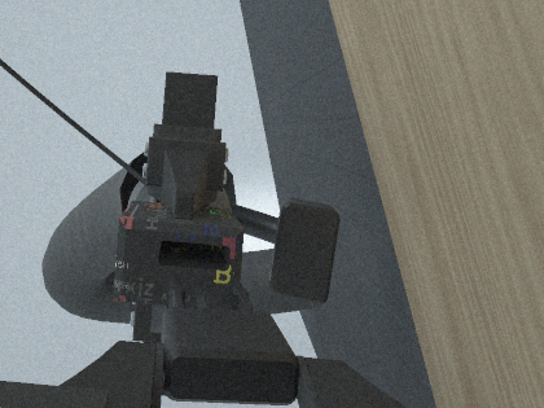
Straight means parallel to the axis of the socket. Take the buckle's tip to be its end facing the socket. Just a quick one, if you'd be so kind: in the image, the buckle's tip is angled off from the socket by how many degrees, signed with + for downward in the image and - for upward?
-4°
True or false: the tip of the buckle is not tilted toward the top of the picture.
False
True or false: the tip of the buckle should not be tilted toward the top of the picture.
True
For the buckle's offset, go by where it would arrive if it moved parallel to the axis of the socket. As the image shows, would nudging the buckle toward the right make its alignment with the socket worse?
Yes
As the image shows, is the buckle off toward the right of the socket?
Yes
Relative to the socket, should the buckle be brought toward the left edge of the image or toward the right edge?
It should be brought toward the left edge.
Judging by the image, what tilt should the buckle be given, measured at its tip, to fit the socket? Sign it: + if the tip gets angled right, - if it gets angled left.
3°
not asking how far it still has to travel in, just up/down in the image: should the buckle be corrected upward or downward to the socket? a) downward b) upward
b
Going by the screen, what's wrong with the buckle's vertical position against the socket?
It's low
